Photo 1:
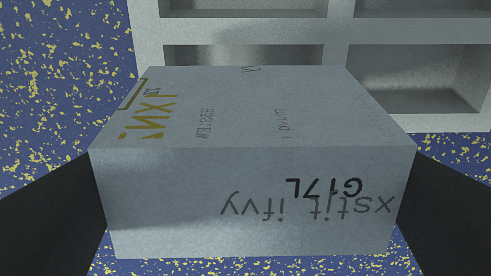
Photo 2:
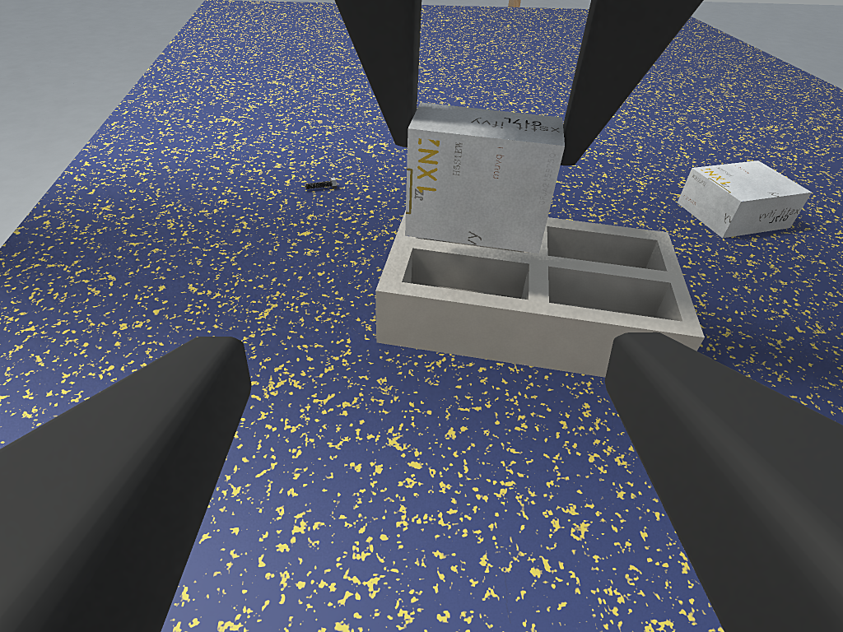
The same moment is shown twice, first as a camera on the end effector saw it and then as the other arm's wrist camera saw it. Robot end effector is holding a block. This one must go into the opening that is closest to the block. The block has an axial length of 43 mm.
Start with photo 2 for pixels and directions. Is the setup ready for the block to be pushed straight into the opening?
Yes. It's lined up and straight, so push it straight in.
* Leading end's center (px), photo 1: (246, 107)
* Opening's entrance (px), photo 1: (243, 81)
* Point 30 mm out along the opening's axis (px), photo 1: (246, 118)
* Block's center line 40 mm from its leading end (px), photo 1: (252, 195)
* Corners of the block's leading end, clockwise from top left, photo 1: (149, 65), (342, 65), (331, 143), (160, 145)
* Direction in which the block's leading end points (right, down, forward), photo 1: [-0.03, -0.49, 0.87]
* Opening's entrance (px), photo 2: (467, 272)
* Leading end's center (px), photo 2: (474, 227)
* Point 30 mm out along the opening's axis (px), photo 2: (475, 212)
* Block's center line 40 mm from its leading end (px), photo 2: (486, 131)
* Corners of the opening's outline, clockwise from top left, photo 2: (412, 248), (529, 263), (528, 299), (401, 282)
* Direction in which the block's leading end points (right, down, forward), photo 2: [-0.04, 0.74, 0.67]
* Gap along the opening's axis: 22.9 mm
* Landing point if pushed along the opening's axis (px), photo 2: (468, 272)
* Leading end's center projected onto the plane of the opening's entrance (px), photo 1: (244, 81)
